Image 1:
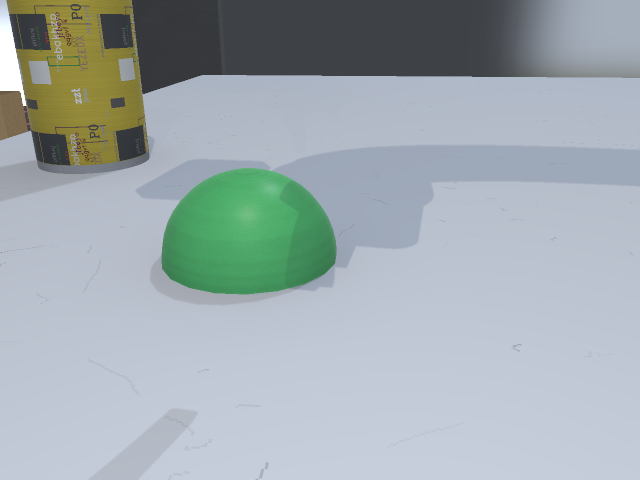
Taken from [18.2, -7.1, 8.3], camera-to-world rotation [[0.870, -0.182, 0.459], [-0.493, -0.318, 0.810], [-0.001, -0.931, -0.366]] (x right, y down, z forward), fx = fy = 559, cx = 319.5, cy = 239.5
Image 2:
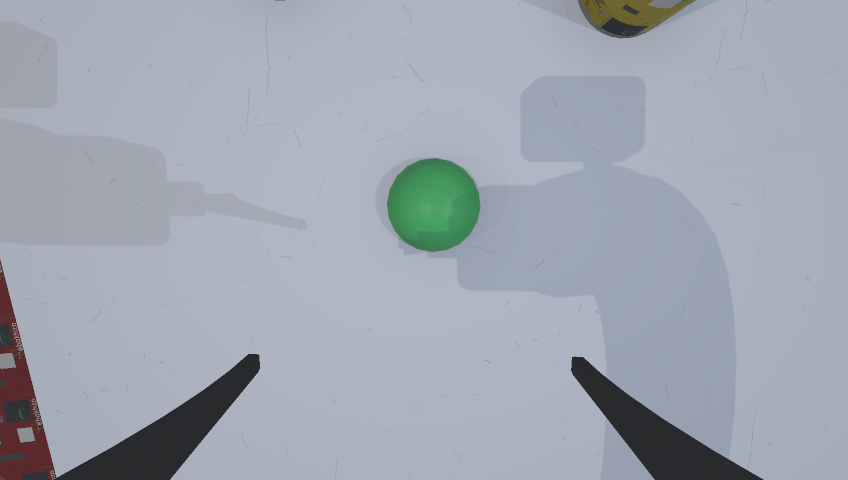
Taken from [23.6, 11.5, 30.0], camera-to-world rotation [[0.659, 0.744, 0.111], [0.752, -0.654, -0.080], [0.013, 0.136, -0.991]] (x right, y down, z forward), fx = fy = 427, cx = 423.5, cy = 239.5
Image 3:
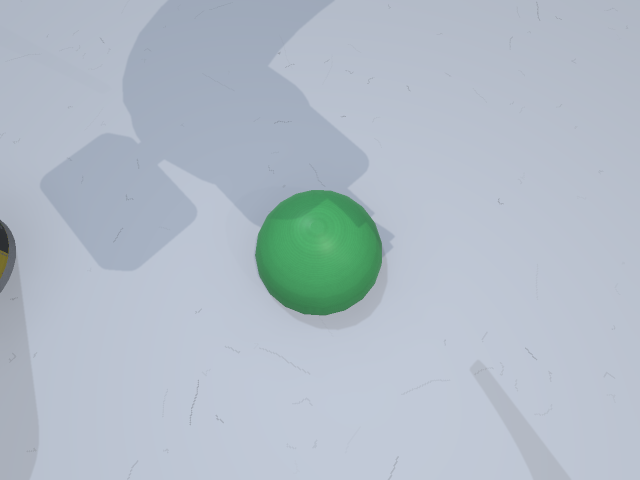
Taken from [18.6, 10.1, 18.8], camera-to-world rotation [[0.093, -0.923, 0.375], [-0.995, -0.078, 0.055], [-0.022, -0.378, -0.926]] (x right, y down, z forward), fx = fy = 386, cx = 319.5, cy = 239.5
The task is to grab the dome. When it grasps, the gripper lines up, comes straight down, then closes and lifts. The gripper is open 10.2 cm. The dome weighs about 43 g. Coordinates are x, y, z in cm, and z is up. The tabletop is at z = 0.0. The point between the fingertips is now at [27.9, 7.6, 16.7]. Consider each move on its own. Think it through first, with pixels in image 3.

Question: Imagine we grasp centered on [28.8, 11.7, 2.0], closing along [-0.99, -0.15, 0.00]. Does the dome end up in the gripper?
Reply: Open fingertips: [308, 98] and [320, 274]
Their height above the table: 2.0 cm
Way in: a finger hits the dome at [321, 269].
Answer: No

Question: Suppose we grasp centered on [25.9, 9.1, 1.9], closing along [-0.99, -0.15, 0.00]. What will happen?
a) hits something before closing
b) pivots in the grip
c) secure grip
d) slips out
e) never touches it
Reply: Open fingertips: [353, 146] and [375, 346]
Their height above the table: 1.9 cm
Way in: clear.
The fingers overlap it by 0.8 cm from their tips.
They meet a corner or a slope.
That's too steep for friction to hold.
Answer: d
